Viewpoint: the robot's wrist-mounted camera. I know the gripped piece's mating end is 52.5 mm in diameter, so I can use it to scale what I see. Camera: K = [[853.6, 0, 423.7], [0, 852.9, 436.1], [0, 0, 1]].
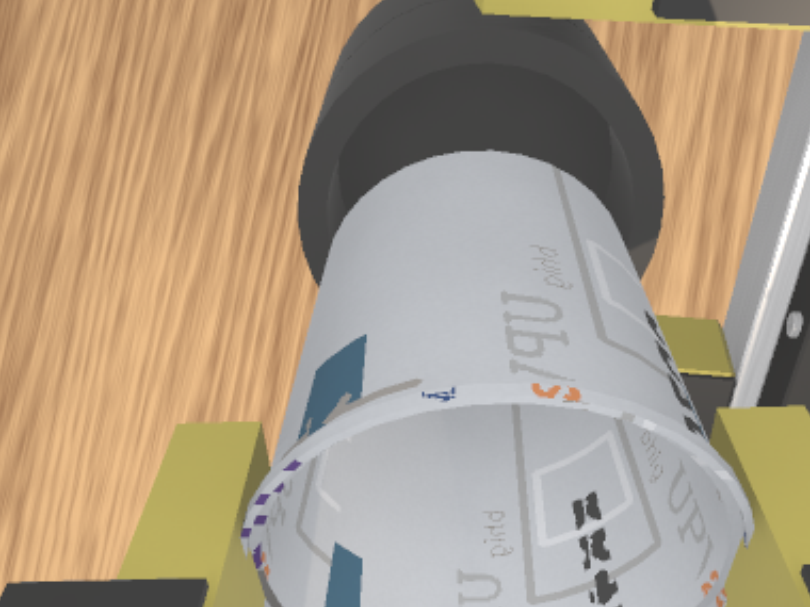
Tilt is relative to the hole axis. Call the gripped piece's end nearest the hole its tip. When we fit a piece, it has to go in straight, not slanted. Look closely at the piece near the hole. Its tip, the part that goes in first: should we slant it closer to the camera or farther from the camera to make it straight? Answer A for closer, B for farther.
B
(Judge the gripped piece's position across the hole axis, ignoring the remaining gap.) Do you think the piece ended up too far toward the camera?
No
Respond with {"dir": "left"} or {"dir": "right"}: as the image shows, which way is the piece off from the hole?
{"dir": "left"}
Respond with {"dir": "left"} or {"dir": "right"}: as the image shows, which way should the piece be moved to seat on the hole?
{"dir": "right"}
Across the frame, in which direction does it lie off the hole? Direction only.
left
